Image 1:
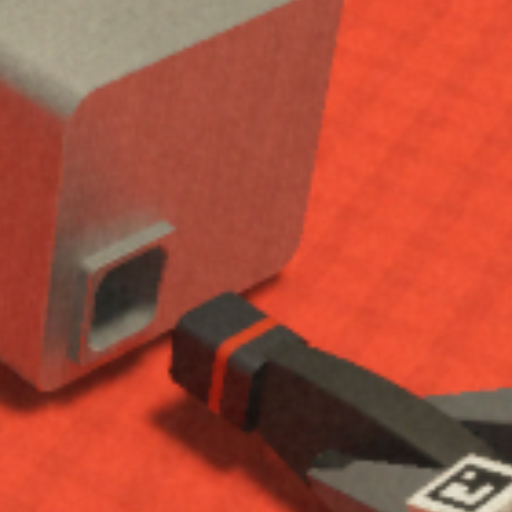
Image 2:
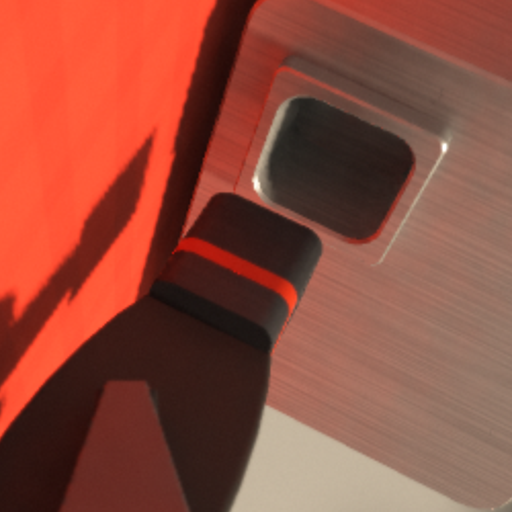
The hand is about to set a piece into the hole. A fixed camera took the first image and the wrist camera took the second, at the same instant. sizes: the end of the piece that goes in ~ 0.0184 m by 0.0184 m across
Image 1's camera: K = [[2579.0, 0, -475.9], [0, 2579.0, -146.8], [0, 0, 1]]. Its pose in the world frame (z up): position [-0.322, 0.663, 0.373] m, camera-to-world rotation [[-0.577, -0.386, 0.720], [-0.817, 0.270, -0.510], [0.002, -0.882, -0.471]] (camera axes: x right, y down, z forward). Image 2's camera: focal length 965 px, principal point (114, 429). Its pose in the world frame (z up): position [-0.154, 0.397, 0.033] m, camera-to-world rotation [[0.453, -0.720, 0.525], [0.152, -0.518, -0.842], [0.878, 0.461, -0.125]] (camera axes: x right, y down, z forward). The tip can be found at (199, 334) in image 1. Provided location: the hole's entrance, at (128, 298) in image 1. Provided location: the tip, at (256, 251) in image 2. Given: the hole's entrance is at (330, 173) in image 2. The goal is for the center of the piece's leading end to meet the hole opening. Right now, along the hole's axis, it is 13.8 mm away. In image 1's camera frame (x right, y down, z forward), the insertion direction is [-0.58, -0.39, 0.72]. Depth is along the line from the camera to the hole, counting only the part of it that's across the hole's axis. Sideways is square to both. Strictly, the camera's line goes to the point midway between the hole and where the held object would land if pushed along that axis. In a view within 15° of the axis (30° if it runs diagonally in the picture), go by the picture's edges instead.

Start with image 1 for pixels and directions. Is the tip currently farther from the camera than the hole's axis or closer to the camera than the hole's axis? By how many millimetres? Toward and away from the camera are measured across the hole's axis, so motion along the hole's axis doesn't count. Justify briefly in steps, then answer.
Image 1: tip at (199, 334), hole at (128, 298)
Image 2: tip at (256, 251), hole at (330, 173)
Let g be the gap along the axis, d the offset away from image 1's camera, and s the offset downward in image 1
s ≈ -2.1 mm
In image 1 it looks 16.3 mm out along the axis: 0.87 g + 0.5 d = 16.3
In image 2 it looks -3.8 mm across the axis (right is positive): -0.63 d - 0.78 s = -3.8
Solving: g = 13.8 mm, d = 8.6 mm
Answer: farther, 8.6 mm
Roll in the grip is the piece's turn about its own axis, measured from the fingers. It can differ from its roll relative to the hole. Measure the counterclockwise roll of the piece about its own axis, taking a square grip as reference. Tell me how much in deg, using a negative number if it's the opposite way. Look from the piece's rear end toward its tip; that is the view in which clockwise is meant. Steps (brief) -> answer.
Across its tip, its midline runs from (195, 366) to (204, 302)
Square in the fingers, that would run from (200, 363) to (199, 305)
So it's rolled about 10° clockwise
Answer: -10
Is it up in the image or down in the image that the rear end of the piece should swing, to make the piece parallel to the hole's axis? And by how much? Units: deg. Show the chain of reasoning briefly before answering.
Tip at (199, 334)
30 mm back along its center line: (311, 410)
If it were straight, that would be at (311, 410)
The difference has a component of 0.0 px down in the image
At about 4.85 px/mm, that's 0.0 / 4.85 = 0.0 mm
Its rear end leans asin(0.0 / 30) = 0° that way
Answer: 0 deg
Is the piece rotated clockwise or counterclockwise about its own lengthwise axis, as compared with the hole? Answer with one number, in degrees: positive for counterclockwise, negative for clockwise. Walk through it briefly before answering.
Across its tip, its midline runs from (195, 366) to (204, 302)
Matched to the hole, that would run from (194, 366) to (204, 301)
So it's rolled about 1° counterclockwise
Answer: 1
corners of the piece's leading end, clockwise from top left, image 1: (175, 317), (232, 287), (222, 350), (167, 382)
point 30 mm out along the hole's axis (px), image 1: (236, 371)
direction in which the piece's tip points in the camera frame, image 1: [-0.58, -0.39, 0.72]
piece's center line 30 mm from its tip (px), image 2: (173, 389)
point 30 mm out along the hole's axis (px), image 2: (256, 301)
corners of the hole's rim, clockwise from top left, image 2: (289, 89), (422, 150), (367, 250), (250, 193)
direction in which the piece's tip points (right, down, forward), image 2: [0.45, -0.72, 0.53]
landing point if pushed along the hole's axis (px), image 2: (288, 197)
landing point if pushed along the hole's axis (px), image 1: (151, 301)
